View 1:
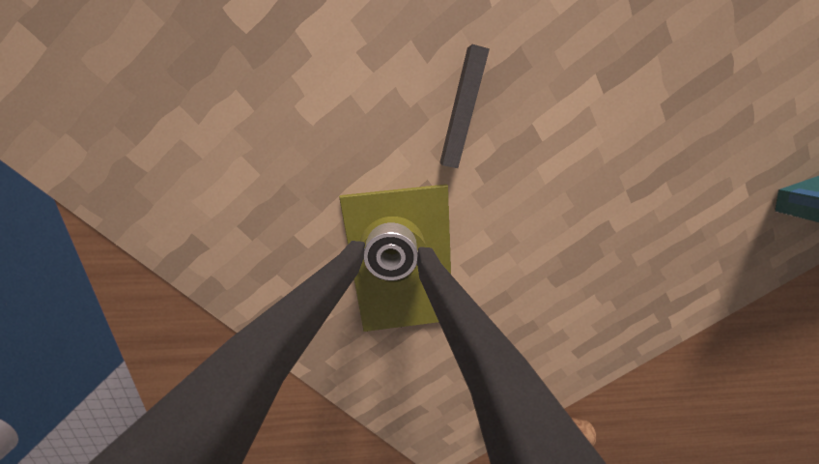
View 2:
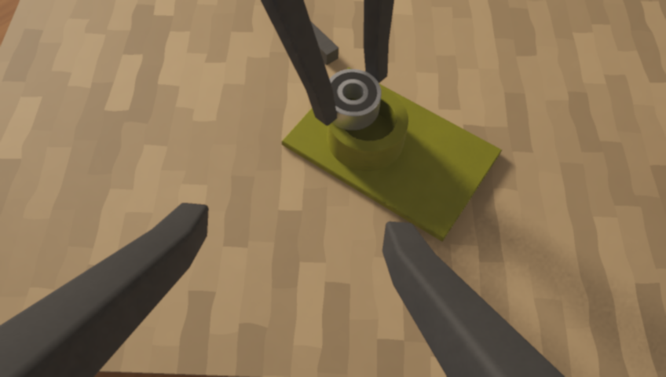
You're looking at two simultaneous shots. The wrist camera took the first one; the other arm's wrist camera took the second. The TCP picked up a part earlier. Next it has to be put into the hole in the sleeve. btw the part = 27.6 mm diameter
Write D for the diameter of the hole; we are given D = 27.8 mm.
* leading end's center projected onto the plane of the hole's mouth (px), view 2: (351, 108)
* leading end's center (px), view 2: (351, 106)
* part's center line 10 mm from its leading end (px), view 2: (352, 95)
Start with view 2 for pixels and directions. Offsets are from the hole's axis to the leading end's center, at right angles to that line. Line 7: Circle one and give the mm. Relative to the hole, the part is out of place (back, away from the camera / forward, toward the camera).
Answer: Back, away from the camera, 4.6 mm
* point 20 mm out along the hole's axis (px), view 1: (395, 279)
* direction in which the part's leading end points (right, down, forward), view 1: [-0.03, -0.41, 0.91]
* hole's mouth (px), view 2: (368, 117)
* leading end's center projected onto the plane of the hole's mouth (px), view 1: (391, 244)
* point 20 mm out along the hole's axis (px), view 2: (371, 92)
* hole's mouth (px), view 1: (393, 260)
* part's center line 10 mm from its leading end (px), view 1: (391, 254)
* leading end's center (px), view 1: (391, 246)
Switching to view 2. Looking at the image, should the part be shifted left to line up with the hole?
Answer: No
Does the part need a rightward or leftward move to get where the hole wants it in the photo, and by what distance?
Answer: Rightward, 8.8 mm
